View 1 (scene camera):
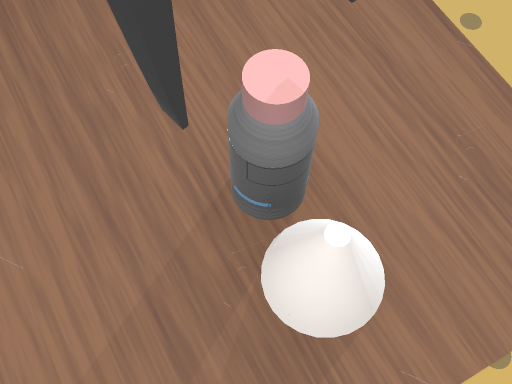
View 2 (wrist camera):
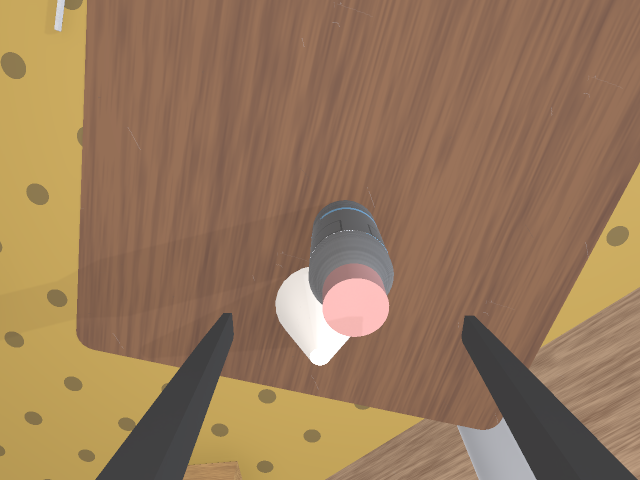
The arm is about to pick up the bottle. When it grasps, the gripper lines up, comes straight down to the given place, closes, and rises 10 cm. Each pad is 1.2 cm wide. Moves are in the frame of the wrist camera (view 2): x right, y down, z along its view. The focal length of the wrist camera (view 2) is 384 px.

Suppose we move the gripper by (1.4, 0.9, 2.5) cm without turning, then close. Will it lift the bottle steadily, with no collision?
No

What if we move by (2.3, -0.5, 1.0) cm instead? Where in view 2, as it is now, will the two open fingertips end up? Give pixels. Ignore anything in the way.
(296, 306) and (511, 308)

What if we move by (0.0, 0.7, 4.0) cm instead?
(251, 320) and (432, 321)

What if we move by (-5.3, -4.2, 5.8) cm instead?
(159, 220) and (322, 221)
